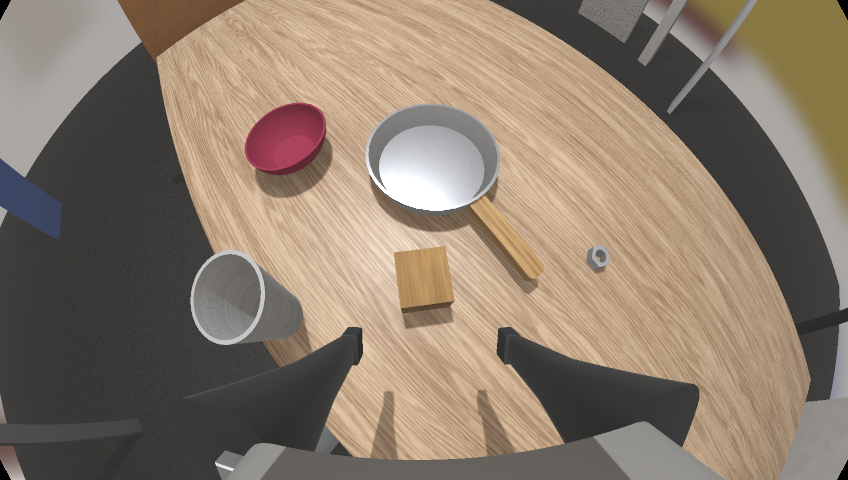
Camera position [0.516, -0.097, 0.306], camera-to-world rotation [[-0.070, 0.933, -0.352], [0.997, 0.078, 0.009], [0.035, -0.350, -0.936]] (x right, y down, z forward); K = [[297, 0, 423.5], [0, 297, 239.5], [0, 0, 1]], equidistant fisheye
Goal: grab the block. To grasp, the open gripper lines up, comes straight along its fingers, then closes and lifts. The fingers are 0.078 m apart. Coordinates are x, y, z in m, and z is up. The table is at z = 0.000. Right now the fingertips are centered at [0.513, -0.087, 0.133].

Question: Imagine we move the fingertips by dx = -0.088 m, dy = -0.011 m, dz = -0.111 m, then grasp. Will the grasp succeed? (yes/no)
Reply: yes

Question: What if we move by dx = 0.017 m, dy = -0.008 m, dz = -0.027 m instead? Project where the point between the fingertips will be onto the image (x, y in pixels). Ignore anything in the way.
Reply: [415, 368]

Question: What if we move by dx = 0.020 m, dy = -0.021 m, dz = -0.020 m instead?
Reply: [394, 371]

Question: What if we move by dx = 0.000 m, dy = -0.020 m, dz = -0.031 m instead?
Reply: [398, 341]

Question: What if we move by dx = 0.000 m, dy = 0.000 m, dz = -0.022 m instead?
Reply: [428, 343]
